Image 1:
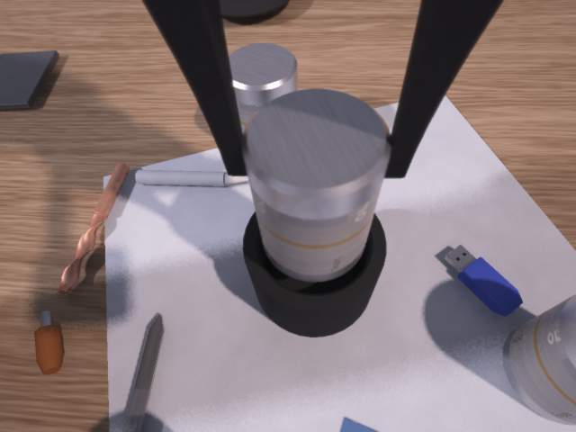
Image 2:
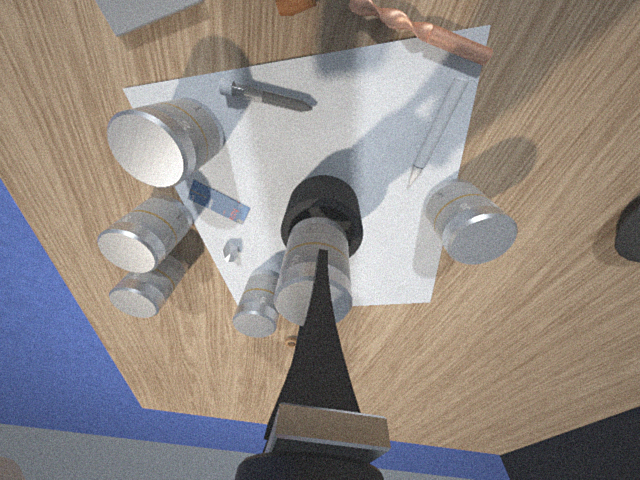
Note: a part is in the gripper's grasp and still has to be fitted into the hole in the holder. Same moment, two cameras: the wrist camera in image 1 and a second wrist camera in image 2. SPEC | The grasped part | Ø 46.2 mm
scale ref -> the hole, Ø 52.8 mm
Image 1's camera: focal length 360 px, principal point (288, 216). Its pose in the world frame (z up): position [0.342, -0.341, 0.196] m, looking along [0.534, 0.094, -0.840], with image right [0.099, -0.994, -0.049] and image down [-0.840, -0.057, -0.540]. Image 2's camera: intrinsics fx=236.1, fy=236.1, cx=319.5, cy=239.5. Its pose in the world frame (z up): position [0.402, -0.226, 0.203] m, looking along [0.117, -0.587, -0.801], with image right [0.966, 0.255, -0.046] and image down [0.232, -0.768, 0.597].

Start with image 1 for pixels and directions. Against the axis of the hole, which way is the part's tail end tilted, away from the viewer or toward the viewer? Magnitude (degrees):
0 degrees
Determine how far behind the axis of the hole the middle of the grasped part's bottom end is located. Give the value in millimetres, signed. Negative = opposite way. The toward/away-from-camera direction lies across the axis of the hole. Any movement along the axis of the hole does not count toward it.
-2
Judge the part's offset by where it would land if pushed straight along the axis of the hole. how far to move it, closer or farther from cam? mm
farther, 2 mm
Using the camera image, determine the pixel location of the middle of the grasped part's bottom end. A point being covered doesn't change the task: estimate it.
(313, 235)
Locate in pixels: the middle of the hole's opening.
(313, 240)
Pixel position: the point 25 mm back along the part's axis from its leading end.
(314, 204)
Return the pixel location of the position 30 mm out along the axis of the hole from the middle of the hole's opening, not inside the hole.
(314, 204)
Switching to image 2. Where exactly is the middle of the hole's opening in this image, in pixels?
(321, 235)
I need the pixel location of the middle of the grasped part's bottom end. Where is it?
(318, 240)
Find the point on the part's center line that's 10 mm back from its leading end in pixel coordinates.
(317, 248)
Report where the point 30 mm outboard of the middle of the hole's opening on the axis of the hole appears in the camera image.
(320, 259)
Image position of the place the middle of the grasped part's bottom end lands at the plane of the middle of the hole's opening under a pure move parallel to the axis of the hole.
(318, 234)
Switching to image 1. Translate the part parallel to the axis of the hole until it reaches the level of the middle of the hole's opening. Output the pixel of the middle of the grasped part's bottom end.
(313, 244)
